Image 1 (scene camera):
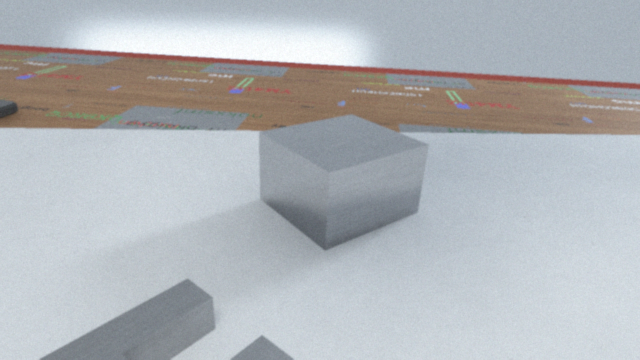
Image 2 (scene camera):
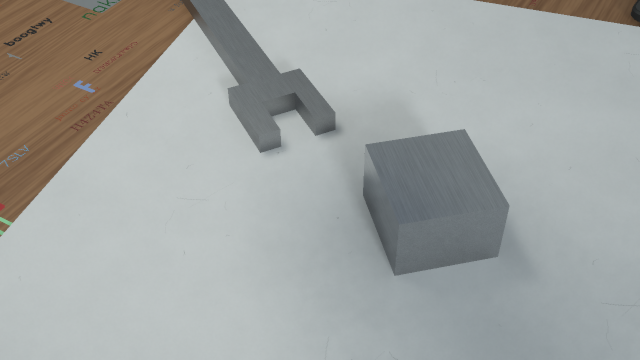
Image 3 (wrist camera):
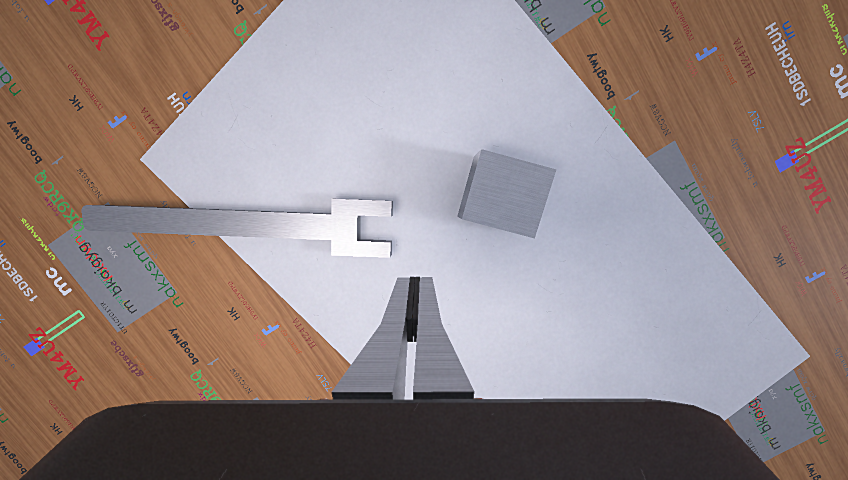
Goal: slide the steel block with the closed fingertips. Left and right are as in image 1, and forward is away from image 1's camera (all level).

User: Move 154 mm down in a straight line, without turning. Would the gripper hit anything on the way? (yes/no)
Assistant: yes
